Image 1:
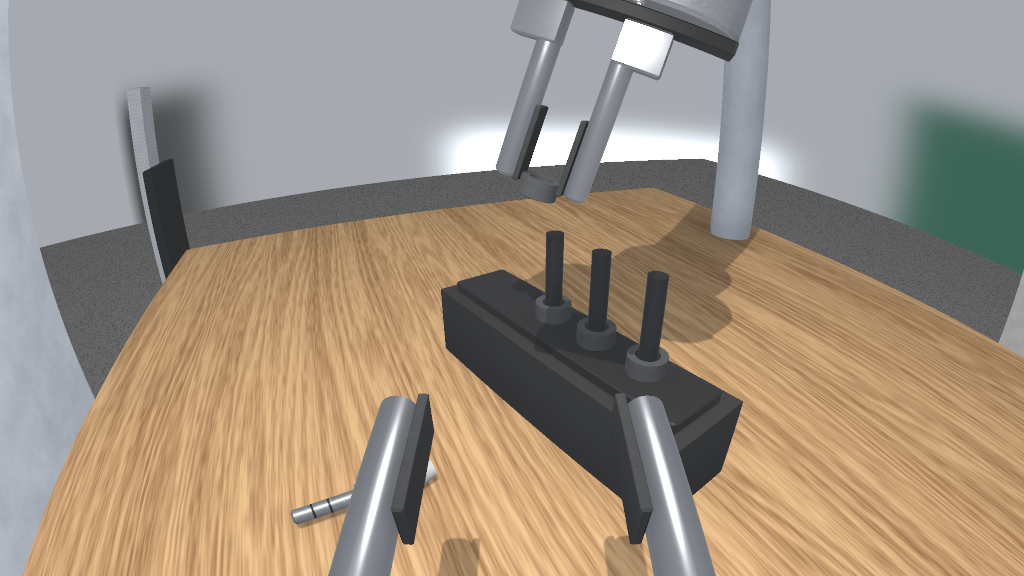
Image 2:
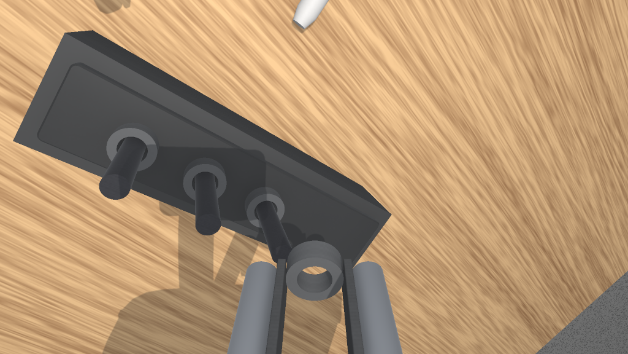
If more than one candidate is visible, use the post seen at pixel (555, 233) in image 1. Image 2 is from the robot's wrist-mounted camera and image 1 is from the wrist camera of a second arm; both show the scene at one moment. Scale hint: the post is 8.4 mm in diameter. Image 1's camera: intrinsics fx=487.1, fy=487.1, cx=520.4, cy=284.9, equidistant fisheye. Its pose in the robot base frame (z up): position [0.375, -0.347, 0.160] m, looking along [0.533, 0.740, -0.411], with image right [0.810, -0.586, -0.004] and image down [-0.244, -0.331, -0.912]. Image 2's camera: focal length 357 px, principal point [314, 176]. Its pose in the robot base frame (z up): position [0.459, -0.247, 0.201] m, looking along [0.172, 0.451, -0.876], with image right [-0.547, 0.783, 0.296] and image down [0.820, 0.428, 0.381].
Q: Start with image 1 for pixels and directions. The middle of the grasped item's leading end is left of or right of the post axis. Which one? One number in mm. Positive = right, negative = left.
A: -8.9

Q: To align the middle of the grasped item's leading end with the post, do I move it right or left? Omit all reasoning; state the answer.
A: right

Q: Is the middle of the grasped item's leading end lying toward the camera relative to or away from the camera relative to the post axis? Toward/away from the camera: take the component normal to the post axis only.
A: toward

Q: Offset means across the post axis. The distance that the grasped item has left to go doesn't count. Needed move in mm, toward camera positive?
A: -7.0 mm
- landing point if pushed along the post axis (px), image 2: [299, 230]
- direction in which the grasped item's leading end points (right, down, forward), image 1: [-0.30, 0.86, 0.41]
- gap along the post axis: 19.5 mm
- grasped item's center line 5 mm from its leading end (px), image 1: [539, 184]
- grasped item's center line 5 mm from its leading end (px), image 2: [314, 272]
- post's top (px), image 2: [282, 254]
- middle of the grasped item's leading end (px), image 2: [314, 261]
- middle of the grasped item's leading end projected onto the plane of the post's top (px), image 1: [535, 237]
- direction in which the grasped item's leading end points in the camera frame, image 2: [0.00, -0.48, 0.88]
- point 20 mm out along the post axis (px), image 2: [295, 289]
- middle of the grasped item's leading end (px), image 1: [535, 195]
